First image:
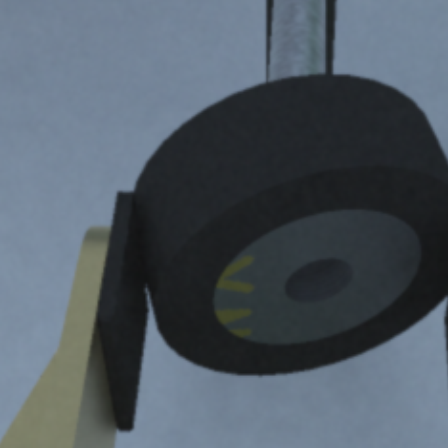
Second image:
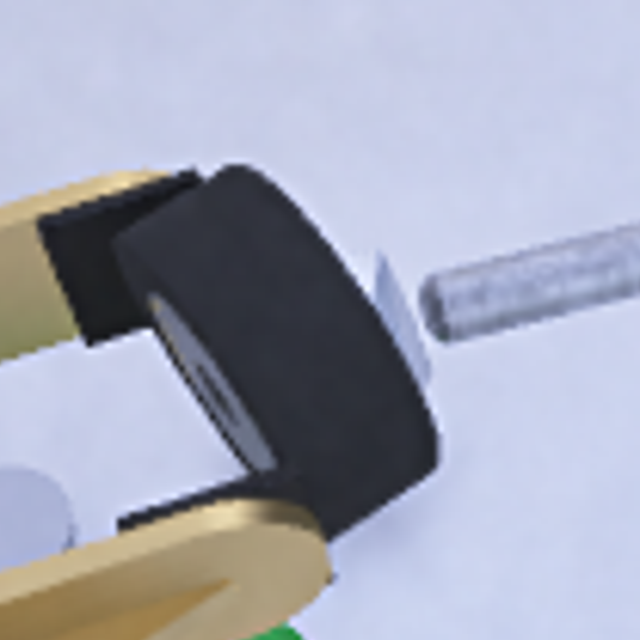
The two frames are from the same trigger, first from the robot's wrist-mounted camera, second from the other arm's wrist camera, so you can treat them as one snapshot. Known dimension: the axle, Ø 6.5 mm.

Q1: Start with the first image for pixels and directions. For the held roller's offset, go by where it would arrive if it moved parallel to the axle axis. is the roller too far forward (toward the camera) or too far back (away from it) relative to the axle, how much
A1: too far forward, 1.8 mm
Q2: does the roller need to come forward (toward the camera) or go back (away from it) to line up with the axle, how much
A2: back, 1.8 mm
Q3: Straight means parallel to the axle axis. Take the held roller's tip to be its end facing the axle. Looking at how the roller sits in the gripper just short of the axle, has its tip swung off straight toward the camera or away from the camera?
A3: Its tip has swung 9° toward the camera.
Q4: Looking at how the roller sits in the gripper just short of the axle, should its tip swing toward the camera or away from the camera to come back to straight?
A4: Its tip should swing 9° away from the camera.
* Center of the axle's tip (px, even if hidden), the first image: [294, 152]
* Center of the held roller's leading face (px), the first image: [284, 184]
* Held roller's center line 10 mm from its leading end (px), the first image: [311, 261]
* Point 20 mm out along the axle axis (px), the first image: [289, 284]
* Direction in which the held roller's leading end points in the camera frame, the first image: [-0.27, -0.75, 0.60]
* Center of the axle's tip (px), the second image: [425, 312]
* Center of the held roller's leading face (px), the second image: [337, 314]
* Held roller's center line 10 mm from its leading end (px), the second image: [240, 378]
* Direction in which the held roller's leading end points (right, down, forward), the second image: [0.82, -0.54, 0.20]
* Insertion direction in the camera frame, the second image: [0.96, -0.24, 0.15]
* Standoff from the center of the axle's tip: 7.6 mm
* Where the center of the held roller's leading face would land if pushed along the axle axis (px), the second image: [422, 293]
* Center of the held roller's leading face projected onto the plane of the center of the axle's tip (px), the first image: [286, 138]
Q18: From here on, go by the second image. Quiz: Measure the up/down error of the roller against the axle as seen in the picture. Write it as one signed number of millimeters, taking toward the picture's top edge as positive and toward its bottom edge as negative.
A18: +1.7 mm
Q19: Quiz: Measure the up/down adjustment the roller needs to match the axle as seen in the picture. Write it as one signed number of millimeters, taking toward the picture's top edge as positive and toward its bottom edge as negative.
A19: -1.7 mm
